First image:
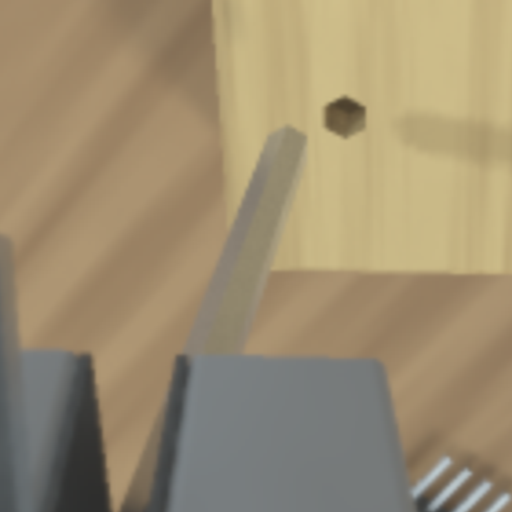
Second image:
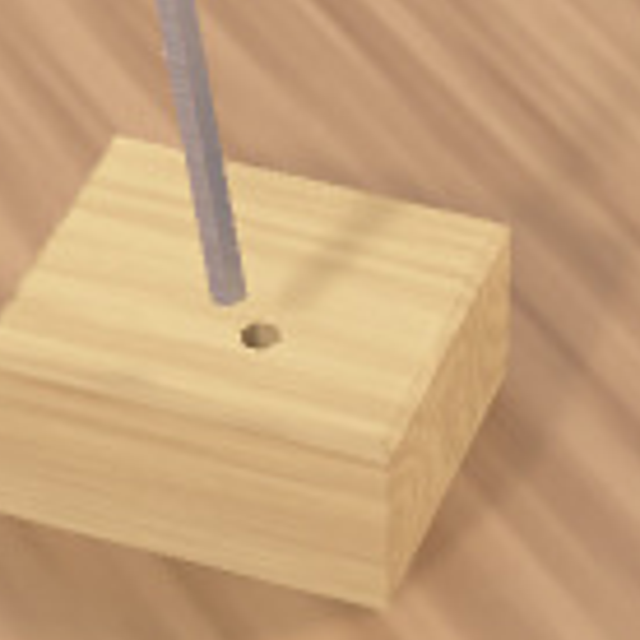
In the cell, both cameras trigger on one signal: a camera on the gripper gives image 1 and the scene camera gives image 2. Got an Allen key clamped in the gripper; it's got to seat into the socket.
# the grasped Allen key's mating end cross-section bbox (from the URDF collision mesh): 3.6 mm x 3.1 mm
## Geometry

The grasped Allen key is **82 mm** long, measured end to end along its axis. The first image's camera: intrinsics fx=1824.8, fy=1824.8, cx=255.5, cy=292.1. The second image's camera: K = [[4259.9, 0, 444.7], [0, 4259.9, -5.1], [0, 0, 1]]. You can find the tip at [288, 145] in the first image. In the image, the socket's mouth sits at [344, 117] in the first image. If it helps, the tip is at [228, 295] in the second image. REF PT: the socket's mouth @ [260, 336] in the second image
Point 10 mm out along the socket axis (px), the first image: [334, 177]
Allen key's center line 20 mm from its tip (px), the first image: [249, 252]
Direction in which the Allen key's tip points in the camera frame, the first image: [0.15, -0.44, 0.89]
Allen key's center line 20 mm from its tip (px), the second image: [195, 112]
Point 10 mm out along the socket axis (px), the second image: [259, 248]
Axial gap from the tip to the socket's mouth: 0.0073 m
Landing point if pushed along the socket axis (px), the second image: [230, 359]
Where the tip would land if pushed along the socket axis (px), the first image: [297, 102]

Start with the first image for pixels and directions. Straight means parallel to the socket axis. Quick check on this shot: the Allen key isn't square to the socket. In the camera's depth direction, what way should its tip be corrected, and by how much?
Toward the camera, 7°

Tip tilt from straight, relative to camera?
7° away from the camera.

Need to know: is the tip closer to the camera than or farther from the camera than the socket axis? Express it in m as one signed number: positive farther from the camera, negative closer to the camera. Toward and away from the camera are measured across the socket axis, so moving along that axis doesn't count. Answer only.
-0.0006

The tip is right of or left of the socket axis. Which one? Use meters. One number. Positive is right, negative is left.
-0.0040

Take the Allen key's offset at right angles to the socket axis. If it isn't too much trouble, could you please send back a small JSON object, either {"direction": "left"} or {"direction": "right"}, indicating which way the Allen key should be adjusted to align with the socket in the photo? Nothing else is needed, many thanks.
{"direction": "right"}

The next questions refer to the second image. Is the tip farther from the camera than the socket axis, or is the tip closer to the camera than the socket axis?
Closer
